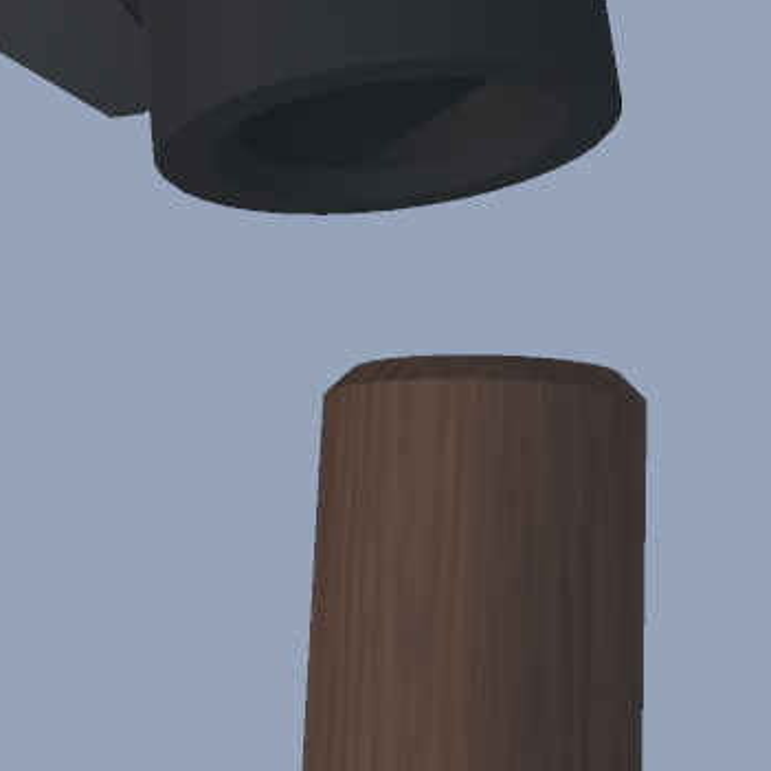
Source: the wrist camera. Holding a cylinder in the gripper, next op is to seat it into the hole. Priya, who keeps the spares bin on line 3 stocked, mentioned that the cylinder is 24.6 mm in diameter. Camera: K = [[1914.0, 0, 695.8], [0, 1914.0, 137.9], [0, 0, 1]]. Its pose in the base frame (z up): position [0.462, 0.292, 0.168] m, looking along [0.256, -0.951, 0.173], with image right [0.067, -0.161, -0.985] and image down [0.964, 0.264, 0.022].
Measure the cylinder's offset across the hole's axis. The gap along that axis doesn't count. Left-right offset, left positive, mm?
-4.9 mm

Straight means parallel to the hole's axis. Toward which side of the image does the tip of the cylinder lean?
Right

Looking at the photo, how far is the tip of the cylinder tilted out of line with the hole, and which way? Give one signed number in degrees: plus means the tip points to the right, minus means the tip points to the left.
9.5°

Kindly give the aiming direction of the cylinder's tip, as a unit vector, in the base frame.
[-0.87, -0.50, 0.02]

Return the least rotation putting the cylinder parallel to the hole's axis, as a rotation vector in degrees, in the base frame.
[-5, 9, 1]

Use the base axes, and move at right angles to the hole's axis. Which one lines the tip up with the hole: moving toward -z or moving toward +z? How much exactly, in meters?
+z, 0.0054 m

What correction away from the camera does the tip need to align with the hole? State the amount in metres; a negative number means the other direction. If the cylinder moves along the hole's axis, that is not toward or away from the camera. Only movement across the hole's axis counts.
+0.0029

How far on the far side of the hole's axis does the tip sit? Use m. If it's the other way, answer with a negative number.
-0.0029

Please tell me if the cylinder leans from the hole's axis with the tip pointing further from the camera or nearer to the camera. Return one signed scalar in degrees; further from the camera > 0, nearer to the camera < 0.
-4.1

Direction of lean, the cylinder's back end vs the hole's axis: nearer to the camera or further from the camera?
Further

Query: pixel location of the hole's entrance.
(393, 143)

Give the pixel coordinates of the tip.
(487, 374)

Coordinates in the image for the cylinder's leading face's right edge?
(620, 376)

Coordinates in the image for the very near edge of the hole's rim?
(384, 90)

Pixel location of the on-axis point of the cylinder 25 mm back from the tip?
(475, 713)

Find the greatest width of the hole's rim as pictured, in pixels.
312 px

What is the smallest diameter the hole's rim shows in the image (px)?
100 px

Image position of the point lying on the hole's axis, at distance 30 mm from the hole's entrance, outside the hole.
(439, 512)

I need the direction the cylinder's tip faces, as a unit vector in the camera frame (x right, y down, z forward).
[0.01, -0.97, 0.25]

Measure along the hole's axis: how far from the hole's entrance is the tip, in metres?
0.0205 m

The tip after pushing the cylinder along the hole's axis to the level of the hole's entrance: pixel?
(453, 124)
